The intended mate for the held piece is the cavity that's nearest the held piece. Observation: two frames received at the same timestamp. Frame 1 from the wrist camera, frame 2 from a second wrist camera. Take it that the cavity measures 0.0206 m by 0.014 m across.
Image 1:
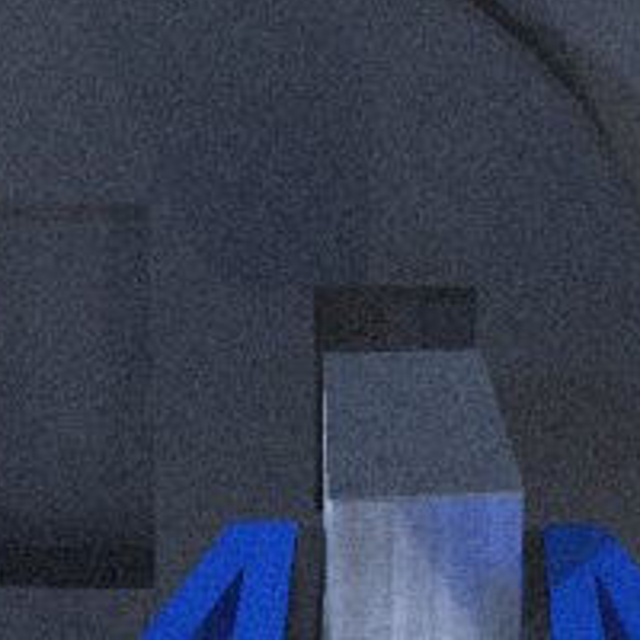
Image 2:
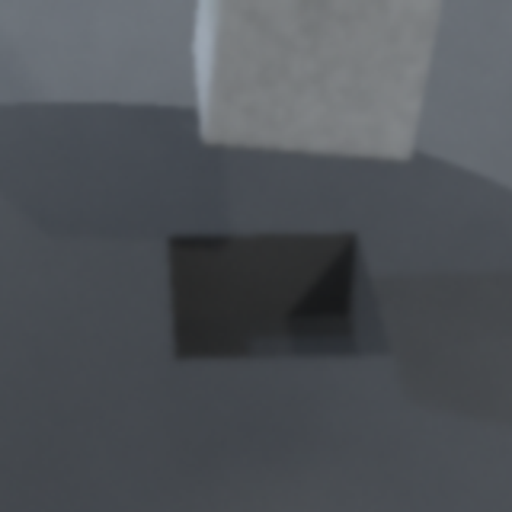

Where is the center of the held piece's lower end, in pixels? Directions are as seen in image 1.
(401, 466)
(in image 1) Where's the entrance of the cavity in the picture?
(395, 400)
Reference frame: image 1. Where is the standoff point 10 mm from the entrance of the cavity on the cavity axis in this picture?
(392, 462)
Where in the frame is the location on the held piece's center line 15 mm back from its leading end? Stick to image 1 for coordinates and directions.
(418, 585)
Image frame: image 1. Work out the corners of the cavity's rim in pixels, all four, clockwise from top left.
(313, 285), (476, 286), (475, 514), (315, 512)
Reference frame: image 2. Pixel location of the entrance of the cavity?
(272, 291)
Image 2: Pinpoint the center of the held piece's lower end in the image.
(294, 104)
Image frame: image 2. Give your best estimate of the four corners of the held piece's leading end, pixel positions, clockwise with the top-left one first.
(193, 52), (373, 67), (409, 164), (203, 147)
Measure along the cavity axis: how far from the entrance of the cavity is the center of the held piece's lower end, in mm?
11.5 mm
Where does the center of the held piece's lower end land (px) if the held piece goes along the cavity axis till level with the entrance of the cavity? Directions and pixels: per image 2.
(282, 288)
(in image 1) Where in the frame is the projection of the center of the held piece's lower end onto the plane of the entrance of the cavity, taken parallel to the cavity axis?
(403, 395)
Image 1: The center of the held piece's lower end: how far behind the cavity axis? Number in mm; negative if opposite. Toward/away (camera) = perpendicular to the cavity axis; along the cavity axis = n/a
-0.5
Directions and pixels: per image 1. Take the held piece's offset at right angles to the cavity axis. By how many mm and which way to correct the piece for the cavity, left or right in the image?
0.7 mm left
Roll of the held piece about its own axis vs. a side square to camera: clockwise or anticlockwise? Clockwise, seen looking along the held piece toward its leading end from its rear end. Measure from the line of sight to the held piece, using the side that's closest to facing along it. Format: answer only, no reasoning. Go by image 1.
Clockwise
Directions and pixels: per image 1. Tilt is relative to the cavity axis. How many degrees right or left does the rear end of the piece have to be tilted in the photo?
5° left.
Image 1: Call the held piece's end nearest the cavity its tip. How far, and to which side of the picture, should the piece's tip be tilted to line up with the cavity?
5° to the right
